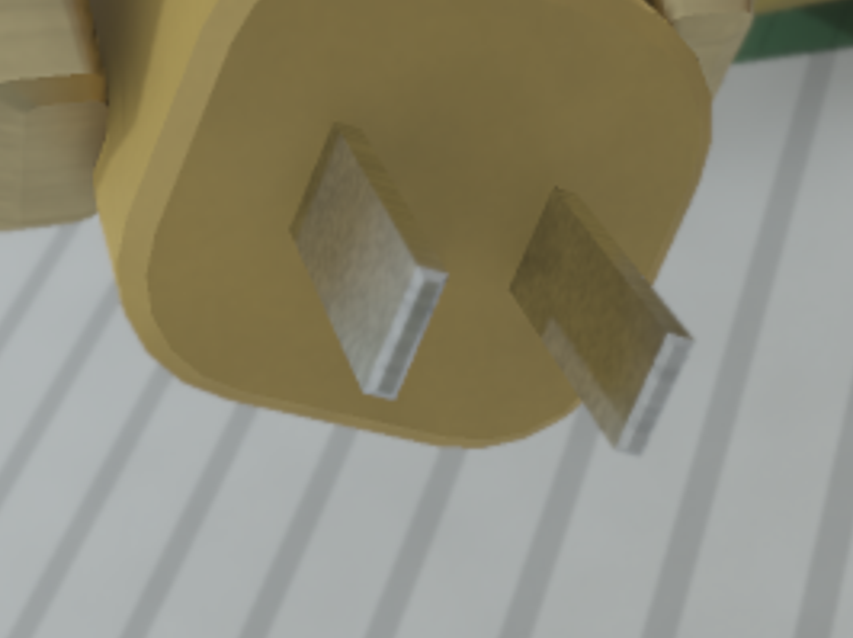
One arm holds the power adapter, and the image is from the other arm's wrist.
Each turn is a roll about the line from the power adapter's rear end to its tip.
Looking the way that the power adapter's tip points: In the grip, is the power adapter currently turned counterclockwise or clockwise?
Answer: counterclockwise

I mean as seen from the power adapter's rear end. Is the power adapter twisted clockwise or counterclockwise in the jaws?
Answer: counterclockwise

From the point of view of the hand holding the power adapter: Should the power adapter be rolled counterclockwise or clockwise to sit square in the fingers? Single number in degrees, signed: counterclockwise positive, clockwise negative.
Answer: -23
